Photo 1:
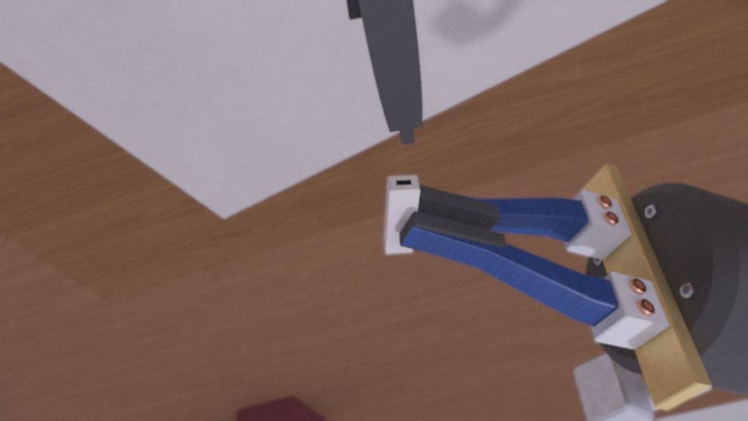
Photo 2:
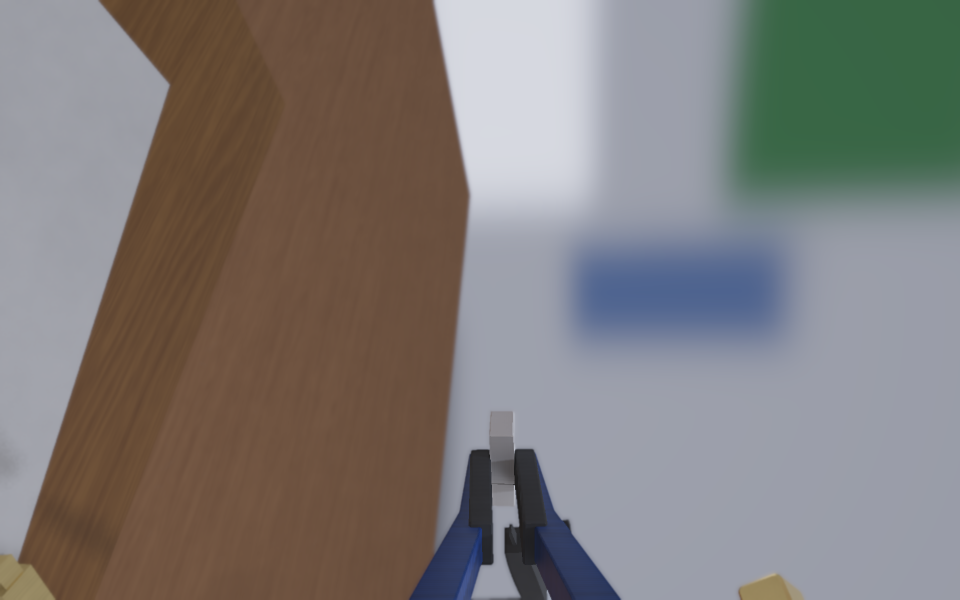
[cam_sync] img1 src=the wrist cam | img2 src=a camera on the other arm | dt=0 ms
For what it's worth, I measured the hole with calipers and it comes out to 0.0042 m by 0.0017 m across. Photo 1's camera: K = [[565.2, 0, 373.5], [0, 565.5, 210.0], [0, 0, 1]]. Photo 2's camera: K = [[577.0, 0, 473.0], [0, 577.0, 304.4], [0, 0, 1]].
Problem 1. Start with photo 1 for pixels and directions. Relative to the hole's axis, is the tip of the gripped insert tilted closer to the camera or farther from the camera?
farther

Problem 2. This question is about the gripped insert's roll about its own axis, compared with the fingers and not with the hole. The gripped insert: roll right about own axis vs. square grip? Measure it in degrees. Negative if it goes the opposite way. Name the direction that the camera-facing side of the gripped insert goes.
4.9

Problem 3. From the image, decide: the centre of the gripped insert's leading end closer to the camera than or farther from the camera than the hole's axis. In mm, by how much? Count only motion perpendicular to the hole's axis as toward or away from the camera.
closer, 1 mm

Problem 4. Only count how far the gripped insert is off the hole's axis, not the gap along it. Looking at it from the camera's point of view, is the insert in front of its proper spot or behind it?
front

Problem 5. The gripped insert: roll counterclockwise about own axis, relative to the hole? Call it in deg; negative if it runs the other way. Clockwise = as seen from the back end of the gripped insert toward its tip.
-0.7
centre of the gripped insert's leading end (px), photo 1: [408, 142]
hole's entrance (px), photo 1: [403, 182]
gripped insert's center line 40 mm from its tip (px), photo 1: [389, 25]
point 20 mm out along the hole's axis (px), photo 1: [408, 131]
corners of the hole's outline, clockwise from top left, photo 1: [396, 180], [410, 180], [411, 184], [396, 184]
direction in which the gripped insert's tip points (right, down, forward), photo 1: [0.15, 0.52, 0.84]
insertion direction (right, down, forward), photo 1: [-0.02, 0.65, 0.76]
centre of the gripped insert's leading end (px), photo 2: [510, 527]
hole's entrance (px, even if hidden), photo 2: [504, 494]
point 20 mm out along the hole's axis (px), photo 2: [505, 532]
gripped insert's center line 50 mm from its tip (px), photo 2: [531, 581]
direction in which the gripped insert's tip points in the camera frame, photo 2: [-0.20, -0.67, -0.71]
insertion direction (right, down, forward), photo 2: [-0.05, -0.80, -0.59]
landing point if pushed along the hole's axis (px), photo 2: [509, 494]
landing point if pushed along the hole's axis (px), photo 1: [404, 186]
